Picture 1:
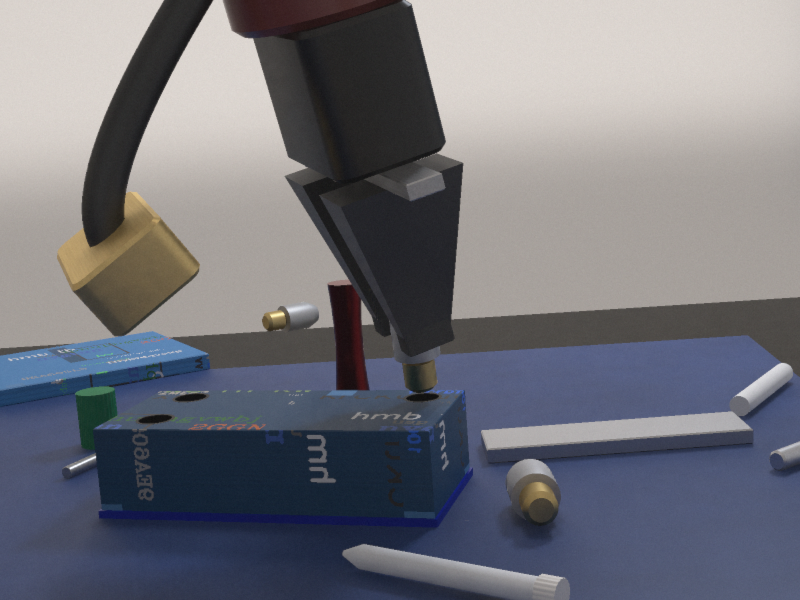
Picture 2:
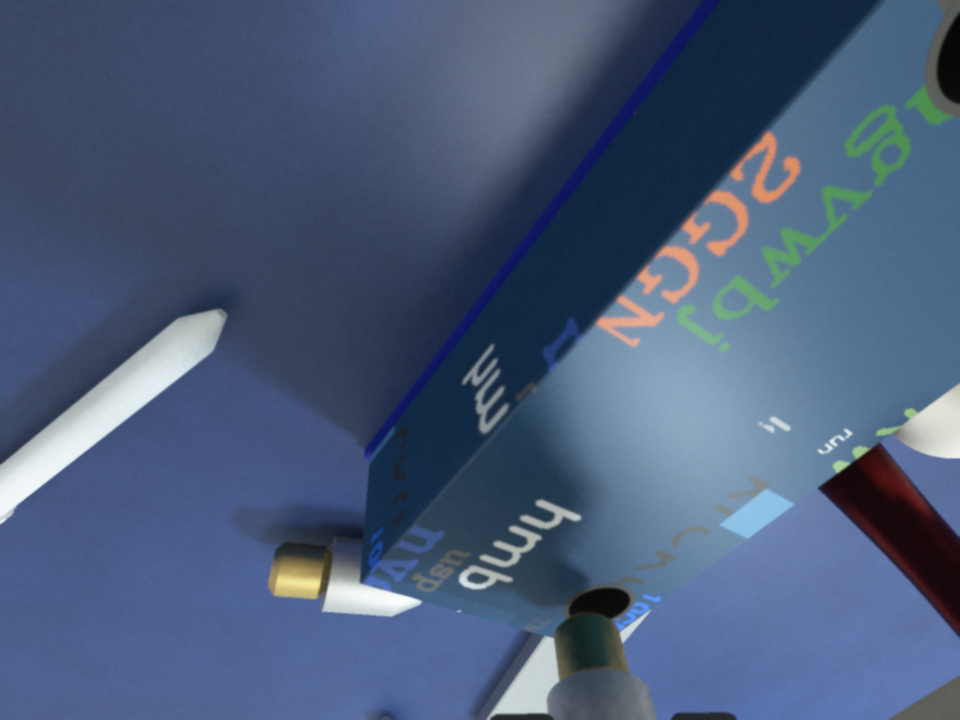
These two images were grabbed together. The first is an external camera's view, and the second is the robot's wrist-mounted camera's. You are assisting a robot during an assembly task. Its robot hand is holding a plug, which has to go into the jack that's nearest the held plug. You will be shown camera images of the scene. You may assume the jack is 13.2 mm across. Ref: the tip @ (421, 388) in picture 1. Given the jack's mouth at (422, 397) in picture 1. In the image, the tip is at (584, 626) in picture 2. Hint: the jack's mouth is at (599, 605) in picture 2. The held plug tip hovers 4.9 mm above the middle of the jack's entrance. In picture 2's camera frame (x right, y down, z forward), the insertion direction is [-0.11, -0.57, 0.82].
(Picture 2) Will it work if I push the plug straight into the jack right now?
No. Tilt the plug's tail end 5° to the right and 8° further from the camera, pivoting on its tip. Move the plug 4.0 mm to the right and 2.9 mm further from the camera. Then push it straight in.
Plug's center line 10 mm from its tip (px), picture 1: (418, 364)
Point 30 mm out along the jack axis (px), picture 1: (417, 323)
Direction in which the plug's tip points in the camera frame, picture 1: [0.13, 0.94, 0.30]
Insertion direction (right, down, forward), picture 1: [0.07, 0.98, 0.17]
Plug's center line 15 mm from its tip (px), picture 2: (599, 705)
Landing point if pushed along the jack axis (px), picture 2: (578, 603)
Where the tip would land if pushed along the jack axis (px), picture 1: (422, 400)
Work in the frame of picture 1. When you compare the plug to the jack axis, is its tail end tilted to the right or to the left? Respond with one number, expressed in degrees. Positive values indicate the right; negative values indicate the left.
-4
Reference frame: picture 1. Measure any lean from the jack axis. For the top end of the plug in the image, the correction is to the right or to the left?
right
